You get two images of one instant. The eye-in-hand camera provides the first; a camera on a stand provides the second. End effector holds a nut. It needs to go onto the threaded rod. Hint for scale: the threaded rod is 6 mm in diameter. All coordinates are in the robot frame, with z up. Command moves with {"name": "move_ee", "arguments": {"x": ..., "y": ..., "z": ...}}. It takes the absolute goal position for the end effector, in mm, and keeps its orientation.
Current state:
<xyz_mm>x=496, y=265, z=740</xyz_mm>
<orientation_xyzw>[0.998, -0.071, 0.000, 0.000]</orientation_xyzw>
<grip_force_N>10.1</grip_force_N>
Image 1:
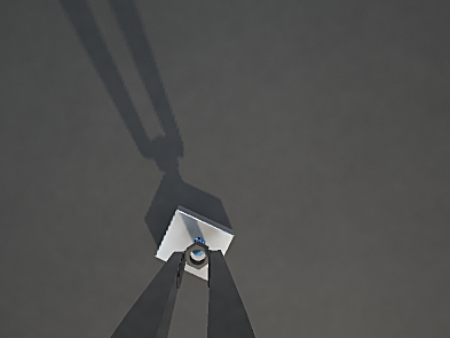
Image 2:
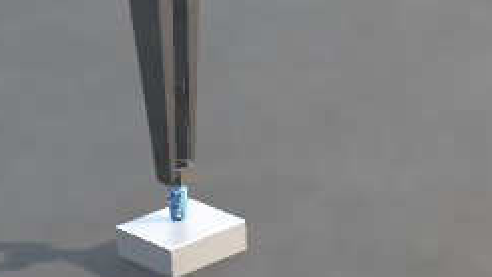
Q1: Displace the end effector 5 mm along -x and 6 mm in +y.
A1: {"name": "move_ee", "arguments": {"x": 491, "y": 271, "z": 740}}
